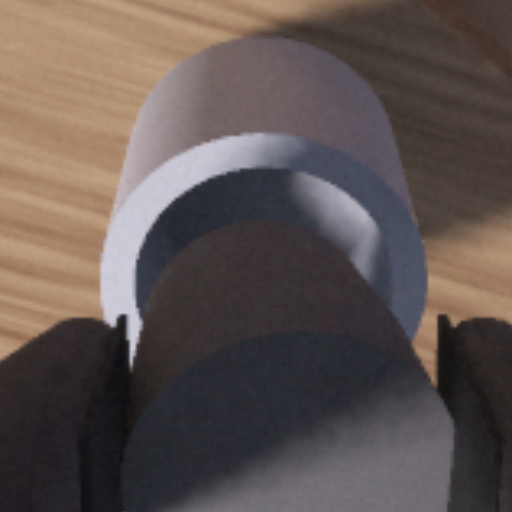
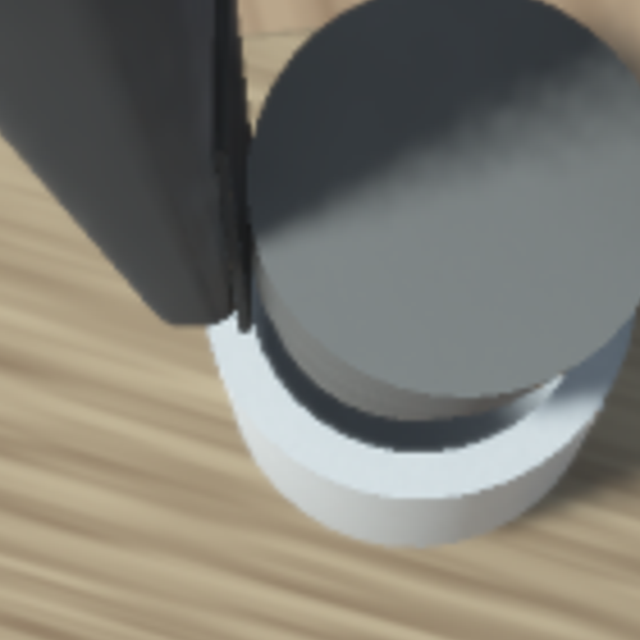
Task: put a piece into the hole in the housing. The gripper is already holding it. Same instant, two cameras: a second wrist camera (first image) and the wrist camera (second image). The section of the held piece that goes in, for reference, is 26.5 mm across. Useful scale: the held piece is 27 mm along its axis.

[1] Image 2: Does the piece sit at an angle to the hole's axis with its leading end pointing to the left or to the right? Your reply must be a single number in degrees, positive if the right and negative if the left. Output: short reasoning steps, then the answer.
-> Leading end at x=412, y=274
20 mm back along its center line: x=446, y=211
If it were straight, that would be at x=416, y=210
The difference has a component of 29.8 px to the right
At about 14.69 px/mm, that's 29.8 / 14.69 = 2.0 mm
Its rear end leans asin(2.0 / 20) = 6° that way, so its leading end points to the left
Final answer: -6
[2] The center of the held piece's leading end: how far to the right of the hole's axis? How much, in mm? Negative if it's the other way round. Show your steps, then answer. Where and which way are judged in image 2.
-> Leading end at x=412, y=274, hole at x=419, y=284
Gap along the axis ≈ 6.7 mm
Pushed straight in, it lands at x=411, y=292
Its miss has a component of 7.8 px to the left
Scale that way ≈ 12.75 px/mm
Offset = 7.8 / 12.75 = 0.6 mm
Final answer: -0.6
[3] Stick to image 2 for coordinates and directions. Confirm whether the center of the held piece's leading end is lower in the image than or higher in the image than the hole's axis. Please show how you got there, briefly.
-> Leading end at x=412, y=274, hole at x=419, y=284
Gap along the axis ≈ 6.7 mm
Pushed straight in, it lands at x=411, y=292
Its miss has a component of 8.2 px toward the bottom of the picture
Scale that way ≈ 12.47 px/mm
Offset = 8.2 / 12.47 = 0.7 mm
Final answer: Lower
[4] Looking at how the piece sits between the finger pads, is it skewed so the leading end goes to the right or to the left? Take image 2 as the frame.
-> Left
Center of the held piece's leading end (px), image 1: x=257, y=324
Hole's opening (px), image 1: x=263, y=288
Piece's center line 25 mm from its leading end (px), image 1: x=288, y=467
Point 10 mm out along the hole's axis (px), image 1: x=264, y=334
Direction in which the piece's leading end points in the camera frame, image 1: [-0.10, -0.47, 0.87]
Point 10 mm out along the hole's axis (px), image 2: x=421, y=255
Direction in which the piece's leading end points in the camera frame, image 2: [-0.07, 0.16, 0.99]
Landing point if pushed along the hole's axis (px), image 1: x=257, y=294
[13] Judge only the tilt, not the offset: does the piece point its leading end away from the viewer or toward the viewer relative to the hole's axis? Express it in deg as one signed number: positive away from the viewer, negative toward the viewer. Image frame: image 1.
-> 0
